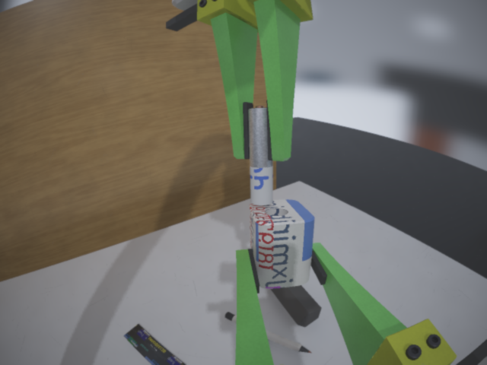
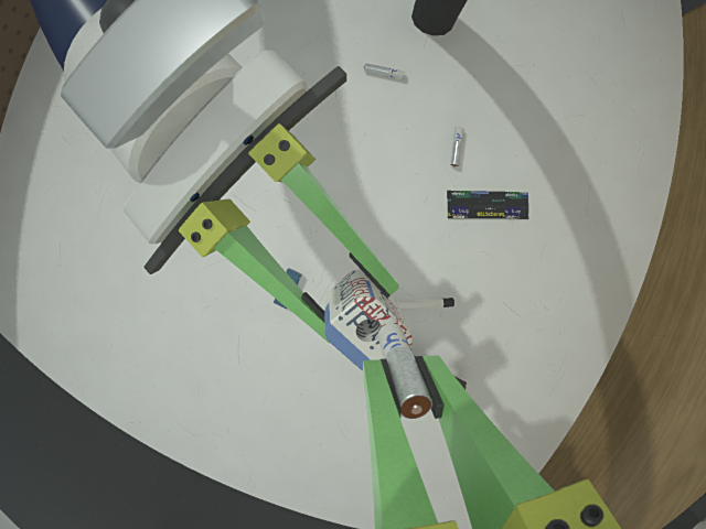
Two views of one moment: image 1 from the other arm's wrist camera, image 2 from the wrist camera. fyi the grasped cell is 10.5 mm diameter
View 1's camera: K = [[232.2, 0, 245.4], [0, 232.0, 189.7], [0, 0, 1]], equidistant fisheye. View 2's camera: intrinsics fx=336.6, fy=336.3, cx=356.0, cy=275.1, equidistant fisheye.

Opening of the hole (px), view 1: [276, 211]
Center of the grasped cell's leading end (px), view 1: [261, 202]
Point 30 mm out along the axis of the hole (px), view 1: [276, 146]
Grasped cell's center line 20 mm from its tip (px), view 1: [261, 160]
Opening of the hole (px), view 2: [369, 330]
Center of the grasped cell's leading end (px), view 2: [390, 334]
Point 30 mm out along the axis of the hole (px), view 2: [380, 374]
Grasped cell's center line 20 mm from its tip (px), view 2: [400, 362]
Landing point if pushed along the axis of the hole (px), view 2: [389, 330]
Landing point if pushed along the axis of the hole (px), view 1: [261, 208]
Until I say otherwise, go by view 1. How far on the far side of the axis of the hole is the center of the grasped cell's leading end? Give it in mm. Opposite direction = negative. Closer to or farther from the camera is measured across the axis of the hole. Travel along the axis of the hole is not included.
4.6
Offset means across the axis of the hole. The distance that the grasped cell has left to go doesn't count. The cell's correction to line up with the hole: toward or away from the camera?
Toward
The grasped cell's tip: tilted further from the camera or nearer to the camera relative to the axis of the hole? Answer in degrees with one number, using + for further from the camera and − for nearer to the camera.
0
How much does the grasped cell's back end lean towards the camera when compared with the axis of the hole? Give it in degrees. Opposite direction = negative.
0
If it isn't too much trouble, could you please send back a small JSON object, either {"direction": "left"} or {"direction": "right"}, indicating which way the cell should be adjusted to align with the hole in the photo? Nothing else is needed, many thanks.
{"direction": "right"}
